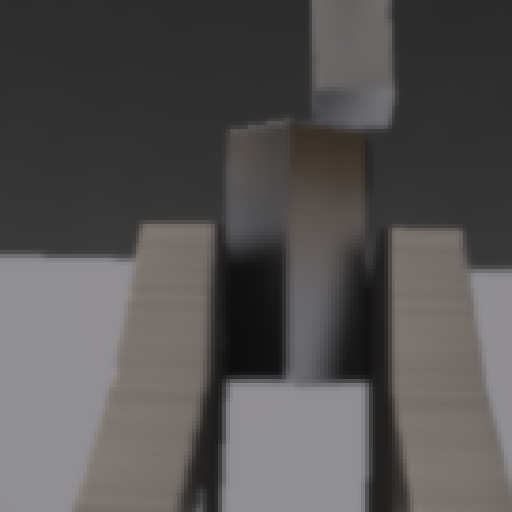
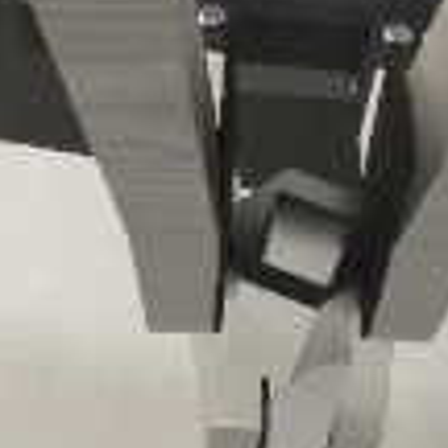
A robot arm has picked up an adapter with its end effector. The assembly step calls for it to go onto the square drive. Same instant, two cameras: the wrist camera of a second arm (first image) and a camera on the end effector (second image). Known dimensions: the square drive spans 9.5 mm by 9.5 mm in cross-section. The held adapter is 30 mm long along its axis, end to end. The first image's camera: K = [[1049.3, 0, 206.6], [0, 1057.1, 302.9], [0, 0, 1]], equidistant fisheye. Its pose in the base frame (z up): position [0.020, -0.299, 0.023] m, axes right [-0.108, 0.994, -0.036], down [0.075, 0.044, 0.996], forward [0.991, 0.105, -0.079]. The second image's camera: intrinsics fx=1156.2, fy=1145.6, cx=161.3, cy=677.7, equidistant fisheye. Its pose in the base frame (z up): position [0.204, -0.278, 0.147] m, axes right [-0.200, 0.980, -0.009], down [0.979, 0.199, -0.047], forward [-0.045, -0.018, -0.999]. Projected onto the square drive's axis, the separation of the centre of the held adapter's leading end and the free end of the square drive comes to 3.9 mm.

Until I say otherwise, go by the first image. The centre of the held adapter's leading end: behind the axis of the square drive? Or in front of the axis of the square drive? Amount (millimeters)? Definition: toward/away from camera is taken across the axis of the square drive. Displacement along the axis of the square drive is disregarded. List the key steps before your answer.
The first image: leading end at [300, 139], square drive at [353, 108]
The second image: leading end at [276, 324], square drive at [318, 336]
Let g be the gap along the axis, d the offset away from the first image's camera, and s the offset to the right in the first image
s ≈ -6.6 mm
In the first image it looks 3.6 mm out along the axis: 0.87 g + 0.49 d + 0.01 s = 3.6
In the second image it looks 0.2 mm out along the axis: 0.58 g - 0.78 d + 0.23 s = 0.2
Solving: g = 3.8 mm, d = 0.7 mm
Answer: Behind, 0.7 mm

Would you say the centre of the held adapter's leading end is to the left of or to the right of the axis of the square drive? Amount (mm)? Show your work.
Leading end at [300, 139], square drive at [353, 108]
Gap along the axis ≈ 3.9 mm
Pushed straight on, it lands at [300, 111]
Its miss has a component of 53.1 px to the left
Scale that way ≈ 8.03 px/mm
Offset = 53.1 / 8.03 = 6.6 mm
Answer: Left, 6.6 mm

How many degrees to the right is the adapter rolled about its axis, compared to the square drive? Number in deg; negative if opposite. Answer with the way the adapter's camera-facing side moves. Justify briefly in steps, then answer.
Across its leading end, its midline runs from [232, 132] to [366, 146]
Matched to the square drive, that would run from [228, 138] to [373, 140]
So it's rolled about 21° to the right
Answer: 21

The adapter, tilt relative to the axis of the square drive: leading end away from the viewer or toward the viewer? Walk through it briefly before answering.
If it were straight, the adapter would be seen about 62° from end-on
It's seen about 76° from end-on
Its rear end leans 76 - 62 = 14° away from the viewer, so its leading end points toward the viewer
Answer: Toward

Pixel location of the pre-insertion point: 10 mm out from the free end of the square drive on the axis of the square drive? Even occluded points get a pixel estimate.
[356, 181]

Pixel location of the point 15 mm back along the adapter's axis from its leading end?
[300, 260]

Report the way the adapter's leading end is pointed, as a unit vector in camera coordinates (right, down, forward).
[0.02, -1.00, 0.09]

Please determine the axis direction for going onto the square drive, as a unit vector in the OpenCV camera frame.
[0.03, -0.95, 0.32]

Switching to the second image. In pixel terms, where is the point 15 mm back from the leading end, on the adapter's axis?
[288, 284]

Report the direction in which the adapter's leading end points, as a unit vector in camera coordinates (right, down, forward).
[-0.01, 0.06, 1.00]

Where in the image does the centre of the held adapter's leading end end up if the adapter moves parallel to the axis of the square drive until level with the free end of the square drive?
[273, 339]

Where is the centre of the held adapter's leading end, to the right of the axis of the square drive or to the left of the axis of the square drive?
Left
